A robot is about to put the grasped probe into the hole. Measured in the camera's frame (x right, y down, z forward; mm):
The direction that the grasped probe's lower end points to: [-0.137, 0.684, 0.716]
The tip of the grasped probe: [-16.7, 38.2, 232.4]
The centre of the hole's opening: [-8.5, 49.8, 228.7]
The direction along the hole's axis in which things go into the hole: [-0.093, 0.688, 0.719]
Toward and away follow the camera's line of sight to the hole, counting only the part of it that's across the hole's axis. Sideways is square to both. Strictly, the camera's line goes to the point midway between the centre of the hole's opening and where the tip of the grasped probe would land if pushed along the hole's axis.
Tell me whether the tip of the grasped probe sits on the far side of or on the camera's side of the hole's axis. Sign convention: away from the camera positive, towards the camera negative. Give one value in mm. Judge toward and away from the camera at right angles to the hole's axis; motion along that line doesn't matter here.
10.5

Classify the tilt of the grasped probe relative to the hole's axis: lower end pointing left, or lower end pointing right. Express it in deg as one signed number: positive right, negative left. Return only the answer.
-3

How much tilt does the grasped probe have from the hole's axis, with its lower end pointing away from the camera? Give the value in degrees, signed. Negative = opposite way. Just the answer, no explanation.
0

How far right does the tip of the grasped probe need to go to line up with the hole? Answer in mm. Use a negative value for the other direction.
9.2
